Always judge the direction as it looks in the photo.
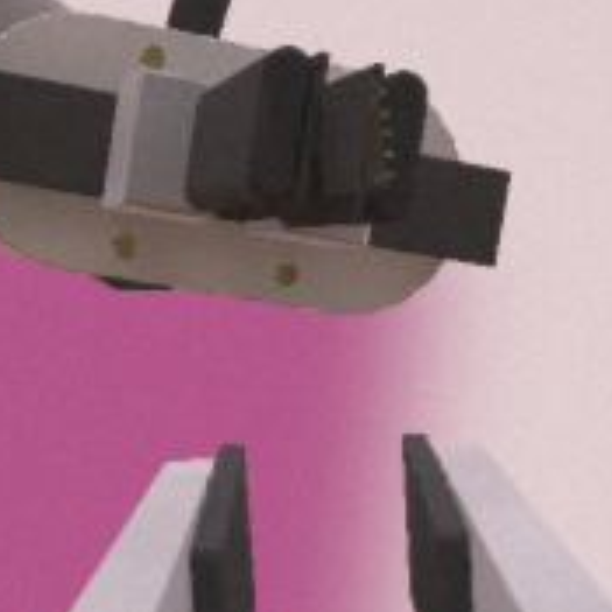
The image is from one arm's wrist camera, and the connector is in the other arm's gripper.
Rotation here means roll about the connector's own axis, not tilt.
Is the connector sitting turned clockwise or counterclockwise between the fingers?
counterclockwise
